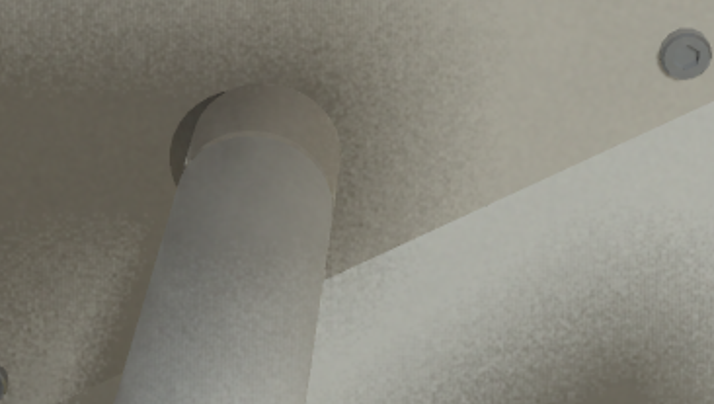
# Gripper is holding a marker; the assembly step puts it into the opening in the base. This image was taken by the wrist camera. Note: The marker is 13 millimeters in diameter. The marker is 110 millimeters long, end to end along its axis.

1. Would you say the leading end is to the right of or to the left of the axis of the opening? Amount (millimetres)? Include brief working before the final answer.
Leading end at [267, 145], opening at [249, 161]
Gap along the axis ≈ 1.5 mm
Pushed straight in, it lands at [268, 138]
Its miss has a component of 15.9 px right
Scale that way ≈ 11.32 px/mm
Offset = 15.9 / 11.32 = 1.4 mm
Answer: Right, 1.4 mm
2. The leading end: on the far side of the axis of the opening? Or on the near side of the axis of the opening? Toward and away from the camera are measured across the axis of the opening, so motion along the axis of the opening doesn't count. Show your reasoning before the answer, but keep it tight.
Leading end at [267, 145], opening at [249, 161]
Gap along the axis ≈ 1.5 mm
Pushed straight in, it lands at [268, 138]
Its miss has a component of 25.9 px to the near side
Scale that way ≈ 10.07 px/mm
Offset = 25.9 / 10.07 = 2.6 mm
Answer: Near side
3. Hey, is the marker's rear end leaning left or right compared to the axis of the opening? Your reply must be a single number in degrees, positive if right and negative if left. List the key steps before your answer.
Leading end at [267, 145]
30 mm back along its center line: [227, 329]
If it were straight, that would be at [243, 326]
The difference has a component of 14.8 px left
At about 13.5 px/mm, that's 14.8 / 13.5 = 1.1 mm
Its rear end leans asin(1.1 / 30) = 2° that way, so its leading end points right
Answer: -2
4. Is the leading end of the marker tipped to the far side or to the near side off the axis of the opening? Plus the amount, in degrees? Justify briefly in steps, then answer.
Leading end at [267, 145]
30 mm back along its center line: [227, 329]
If it were straight, that would be at [243, 326]
The difference has a component of 5.9 px to the far side
At about 11.41 px/mm, that's 5.9 / 11.41 = 0.5 mm
Its rear end leans asin(0.5 / 30) = 1° that way, so its leading end points to the near side
Answer: Near side, 1°
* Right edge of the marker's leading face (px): [329, 156]
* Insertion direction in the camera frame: [0.00, -0.50, 0.87]
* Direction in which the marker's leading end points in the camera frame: [0.04, -0.51, 0.86]
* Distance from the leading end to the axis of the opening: 2.9 mm
